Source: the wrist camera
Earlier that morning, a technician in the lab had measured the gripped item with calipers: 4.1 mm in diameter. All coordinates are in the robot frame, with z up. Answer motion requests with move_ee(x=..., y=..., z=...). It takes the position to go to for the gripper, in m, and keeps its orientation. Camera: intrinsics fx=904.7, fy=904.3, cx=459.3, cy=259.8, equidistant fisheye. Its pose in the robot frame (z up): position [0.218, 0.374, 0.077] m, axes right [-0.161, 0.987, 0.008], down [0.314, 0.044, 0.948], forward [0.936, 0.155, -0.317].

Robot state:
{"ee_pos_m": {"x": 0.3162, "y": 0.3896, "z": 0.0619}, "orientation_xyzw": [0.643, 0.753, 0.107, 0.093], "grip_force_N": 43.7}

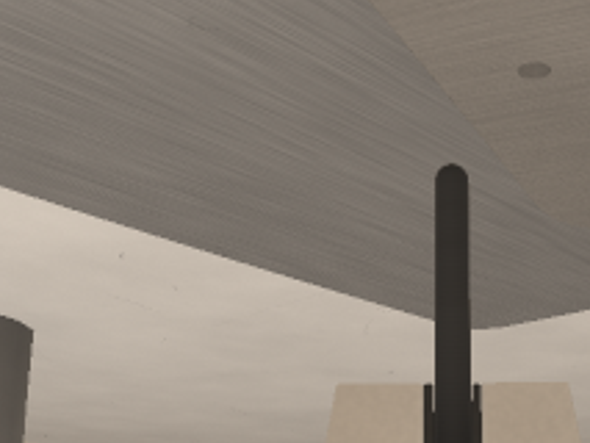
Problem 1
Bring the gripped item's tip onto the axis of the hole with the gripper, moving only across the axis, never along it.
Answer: move_ee(x=0.3166, y=0.4005, z=0.0619)
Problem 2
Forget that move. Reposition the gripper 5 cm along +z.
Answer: move_ee(x=0.3162, y=0.3896, z=0.1119)
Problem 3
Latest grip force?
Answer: 43.7 N
